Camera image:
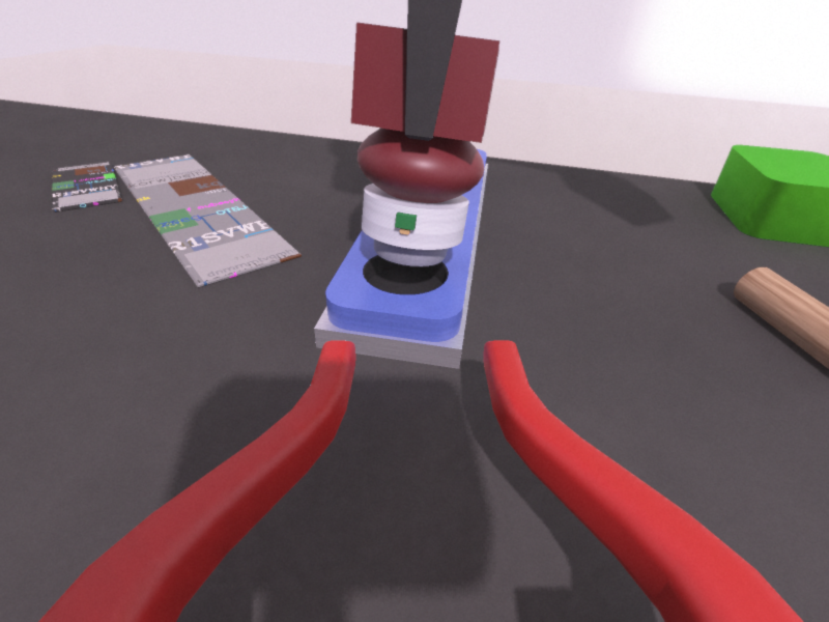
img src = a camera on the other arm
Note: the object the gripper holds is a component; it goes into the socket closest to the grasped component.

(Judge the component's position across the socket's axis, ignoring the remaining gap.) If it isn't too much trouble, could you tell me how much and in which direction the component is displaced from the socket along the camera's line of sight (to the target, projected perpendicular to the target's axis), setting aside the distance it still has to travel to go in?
2.4 mm away from the camera
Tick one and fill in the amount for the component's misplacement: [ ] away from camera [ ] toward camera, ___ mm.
Away from camera, 2.4 mm
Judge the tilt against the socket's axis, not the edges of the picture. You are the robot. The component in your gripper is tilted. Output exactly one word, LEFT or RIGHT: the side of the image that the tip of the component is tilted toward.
LEFT
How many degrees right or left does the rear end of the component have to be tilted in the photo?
4.7° left.
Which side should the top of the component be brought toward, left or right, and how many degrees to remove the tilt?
Left, 4.7°
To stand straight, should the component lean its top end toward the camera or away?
toward
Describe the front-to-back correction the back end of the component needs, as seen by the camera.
Leaning toward the camera
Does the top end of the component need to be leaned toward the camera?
Yes
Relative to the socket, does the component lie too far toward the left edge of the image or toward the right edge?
It lies too far toward the right edge.
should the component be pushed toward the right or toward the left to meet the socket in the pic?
toward the left
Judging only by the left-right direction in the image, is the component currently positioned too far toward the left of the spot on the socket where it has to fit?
No
